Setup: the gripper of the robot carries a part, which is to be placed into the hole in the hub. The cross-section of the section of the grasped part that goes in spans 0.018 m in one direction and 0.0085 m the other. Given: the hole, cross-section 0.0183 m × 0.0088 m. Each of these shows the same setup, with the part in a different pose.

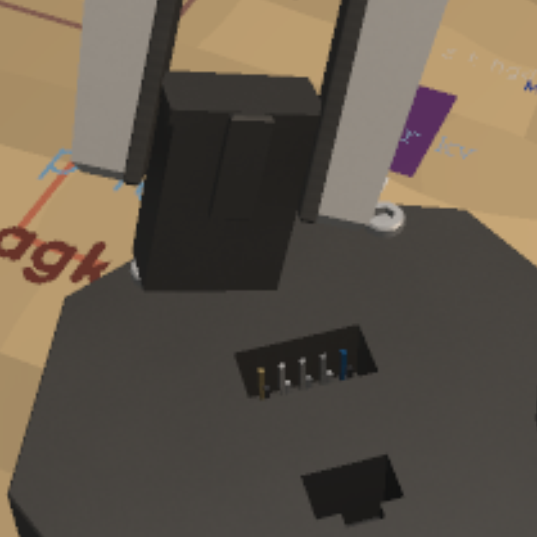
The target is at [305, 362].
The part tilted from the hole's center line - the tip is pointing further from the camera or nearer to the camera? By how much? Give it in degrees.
Nearer, 11°
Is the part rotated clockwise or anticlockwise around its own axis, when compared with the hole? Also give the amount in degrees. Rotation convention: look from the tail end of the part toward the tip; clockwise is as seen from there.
Clockwise, 2°
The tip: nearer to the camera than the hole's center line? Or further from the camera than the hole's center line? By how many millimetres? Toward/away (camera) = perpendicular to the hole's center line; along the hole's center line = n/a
Further, 4.5 mm
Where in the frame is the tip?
[204, 272]

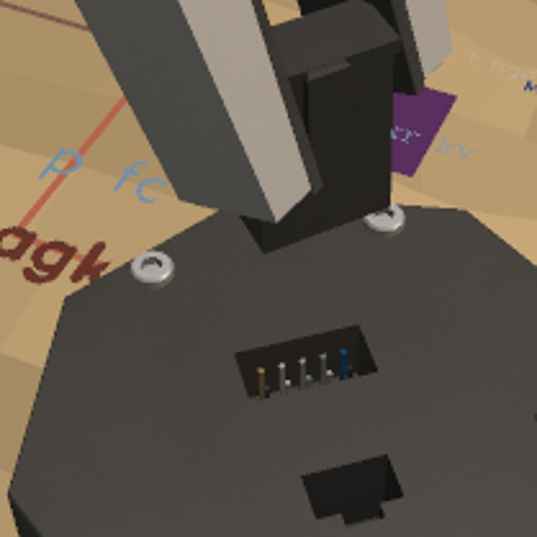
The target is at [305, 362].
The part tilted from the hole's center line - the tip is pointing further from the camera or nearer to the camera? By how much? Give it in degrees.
0°
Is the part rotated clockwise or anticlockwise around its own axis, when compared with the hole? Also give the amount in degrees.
Anticlockwise, 9°
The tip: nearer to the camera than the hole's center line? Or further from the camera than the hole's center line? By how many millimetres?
Further, 6.2 mm
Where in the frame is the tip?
[313, 210]

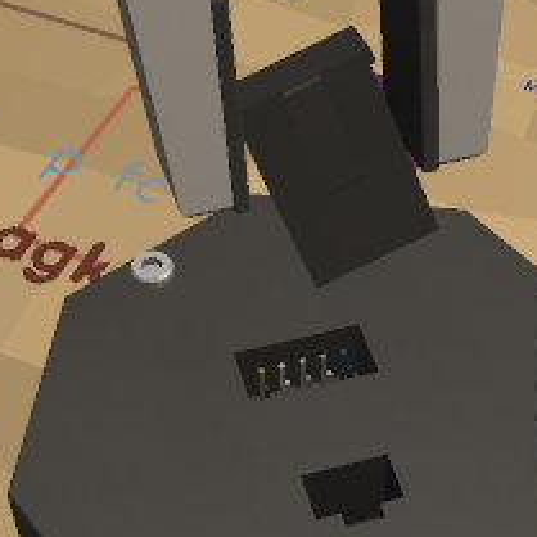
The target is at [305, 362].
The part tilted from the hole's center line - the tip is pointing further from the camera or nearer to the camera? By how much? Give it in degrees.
Nearer, 14°
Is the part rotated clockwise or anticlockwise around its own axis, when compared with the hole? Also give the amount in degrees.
0°
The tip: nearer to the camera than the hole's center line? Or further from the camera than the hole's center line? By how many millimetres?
Further, 8.0 mm
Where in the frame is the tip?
[370, 245]

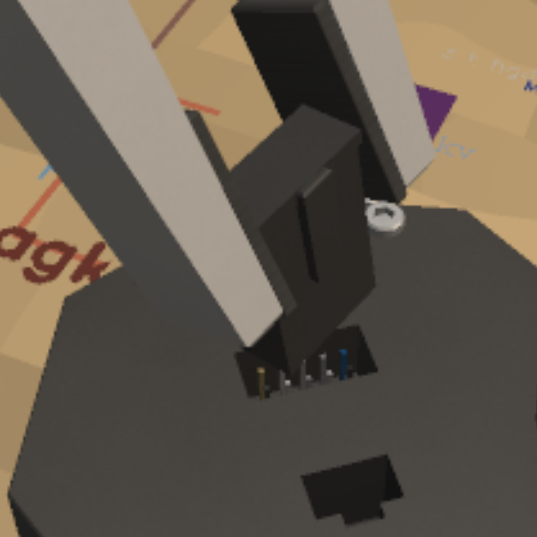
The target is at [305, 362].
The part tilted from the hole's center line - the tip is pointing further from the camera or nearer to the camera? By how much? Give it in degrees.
Nearer, 1°
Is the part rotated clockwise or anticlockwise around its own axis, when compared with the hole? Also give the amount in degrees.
Anticlockwise, 34°
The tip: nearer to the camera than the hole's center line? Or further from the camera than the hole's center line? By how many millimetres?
Nearer, 1.6 mm
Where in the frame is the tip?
[309, 318]

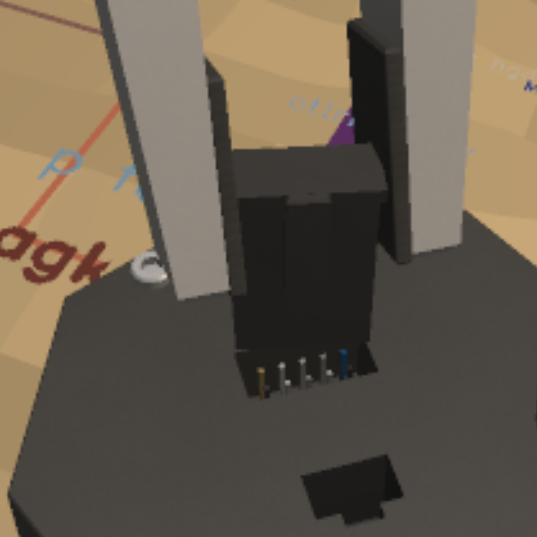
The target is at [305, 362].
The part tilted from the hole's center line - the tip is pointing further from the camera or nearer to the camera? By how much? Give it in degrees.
Nearer, 3°
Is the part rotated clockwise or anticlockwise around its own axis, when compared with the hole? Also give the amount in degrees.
Clockwise, 11°
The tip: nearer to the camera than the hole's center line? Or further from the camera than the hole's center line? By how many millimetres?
Further, 2.2 mm
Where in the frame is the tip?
[299, 324]

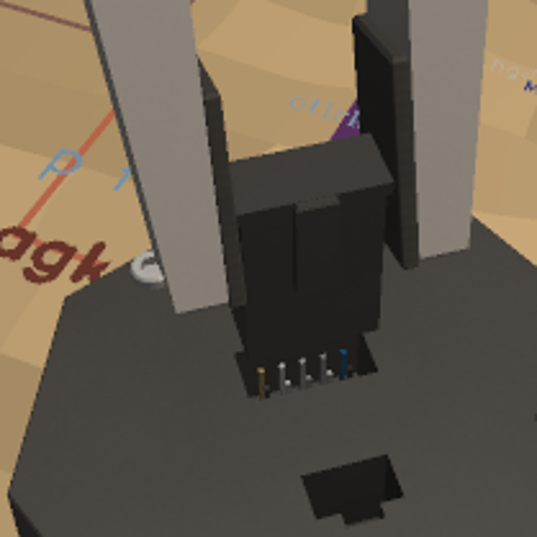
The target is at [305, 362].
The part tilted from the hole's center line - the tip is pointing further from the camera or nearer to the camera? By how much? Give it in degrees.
0°
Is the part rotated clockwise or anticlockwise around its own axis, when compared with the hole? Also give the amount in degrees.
0°
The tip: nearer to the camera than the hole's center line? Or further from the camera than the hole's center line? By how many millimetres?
Nearer, 0.1 mm
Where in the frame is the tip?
[304, 322]
